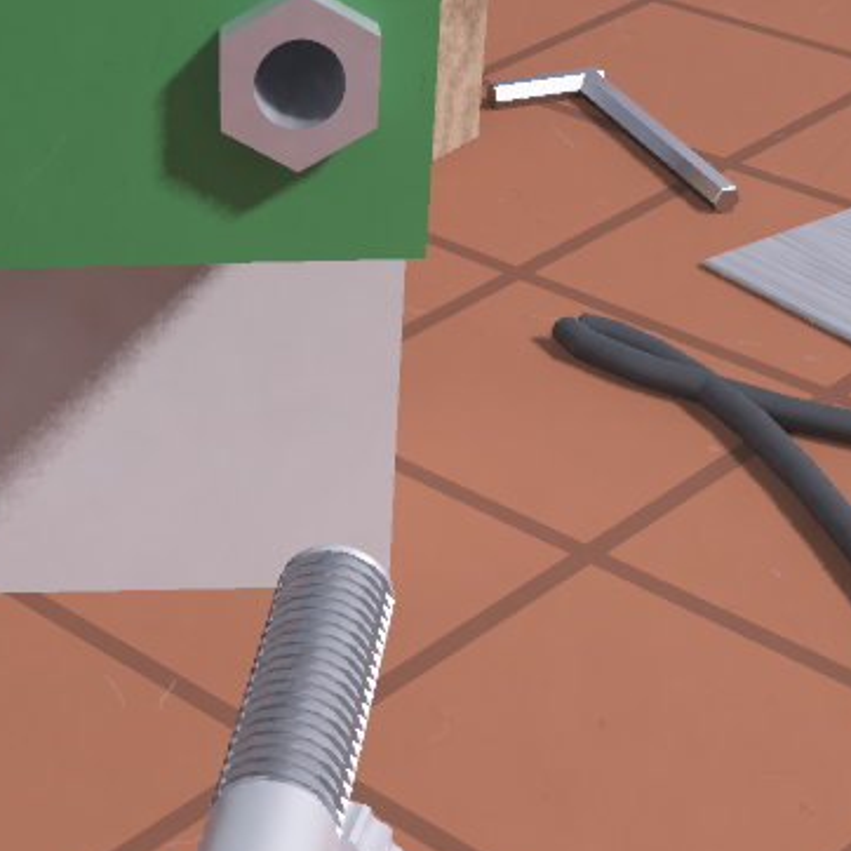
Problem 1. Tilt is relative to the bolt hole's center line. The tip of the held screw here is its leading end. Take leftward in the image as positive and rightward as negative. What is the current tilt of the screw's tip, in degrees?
-12°
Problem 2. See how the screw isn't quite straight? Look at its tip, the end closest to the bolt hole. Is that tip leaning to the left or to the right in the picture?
Right
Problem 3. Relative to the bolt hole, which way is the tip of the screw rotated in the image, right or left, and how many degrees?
Right, 12 degrees
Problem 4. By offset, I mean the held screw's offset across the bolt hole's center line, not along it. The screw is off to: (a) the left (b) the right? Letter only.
a
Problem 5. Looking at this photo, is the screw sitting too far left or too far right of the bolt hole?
It's sitting too far left.
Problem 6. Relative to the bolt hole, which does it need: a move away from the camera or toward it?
toward
